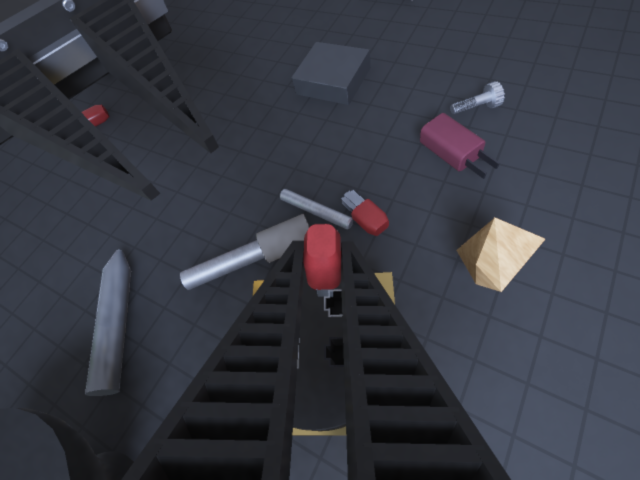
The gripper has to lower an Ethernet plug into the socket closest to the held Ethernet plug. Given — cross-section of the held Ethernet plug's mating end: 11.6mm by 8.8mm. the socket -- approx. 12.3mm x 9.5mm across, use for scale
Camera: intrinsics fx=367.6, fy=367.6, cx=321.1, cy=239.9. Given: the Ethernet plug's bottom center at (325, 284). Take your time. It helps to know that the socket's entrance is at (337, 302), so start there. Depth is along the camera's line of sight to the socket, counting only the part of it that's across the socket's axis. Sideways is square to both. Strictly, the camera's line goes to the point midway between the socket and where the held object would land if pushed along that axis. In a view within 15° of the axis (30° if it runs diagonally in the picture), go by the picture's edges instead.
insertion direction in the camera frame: [0.17, 0.47, 0.87]
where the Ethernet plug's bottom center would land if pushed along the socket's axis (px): (334, 303)
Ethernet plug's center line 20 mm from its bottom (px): (323, 263)
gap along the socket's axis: 26.7 mm
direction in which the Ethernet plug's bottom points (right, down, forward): [0.05, 0.49, 0.87]
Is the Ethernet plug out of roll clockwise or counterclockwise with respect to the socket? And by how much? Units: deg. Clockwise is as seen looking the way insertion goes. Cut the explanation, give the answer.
0.0 degrees
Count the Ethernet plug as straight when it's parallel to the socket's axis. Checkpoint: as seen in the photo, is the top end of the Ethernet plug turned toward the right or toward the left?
right
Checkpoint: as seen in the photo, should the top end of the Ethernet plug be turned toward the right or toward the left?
left
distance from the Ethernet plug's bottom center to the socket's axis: 1.6 mm
